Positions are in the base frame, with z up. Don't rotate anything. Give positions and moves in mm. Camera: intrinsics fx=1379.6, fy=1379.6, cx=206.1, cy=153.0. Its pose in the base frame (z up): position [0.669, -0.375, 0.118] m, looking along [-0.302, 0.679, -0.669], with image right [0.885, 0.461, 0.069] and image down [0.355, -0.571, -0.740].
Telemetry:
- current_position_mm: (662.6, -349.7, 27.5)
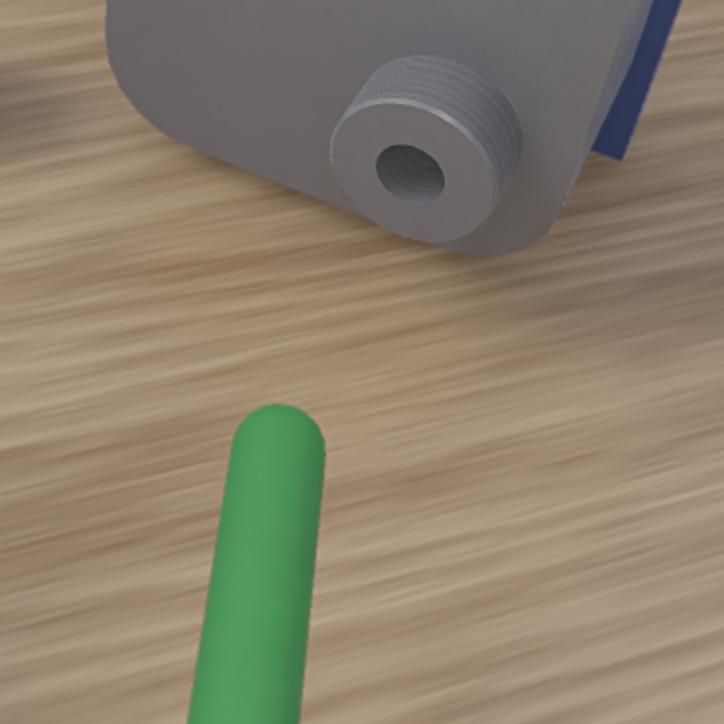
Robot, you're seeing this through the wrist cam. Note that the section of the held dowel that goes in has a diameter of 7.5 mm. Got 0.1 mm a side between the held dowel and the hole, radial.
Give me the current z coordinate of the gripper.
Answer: 27.5 mm
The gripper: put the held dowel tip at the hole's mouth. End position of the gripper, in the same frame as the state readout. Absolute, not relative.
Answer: (658.9, -307.8, 18.6)
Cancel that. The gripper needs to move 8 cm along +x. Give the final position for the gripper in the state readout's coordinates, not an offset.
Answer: (742.6, -349.7, 27.5)
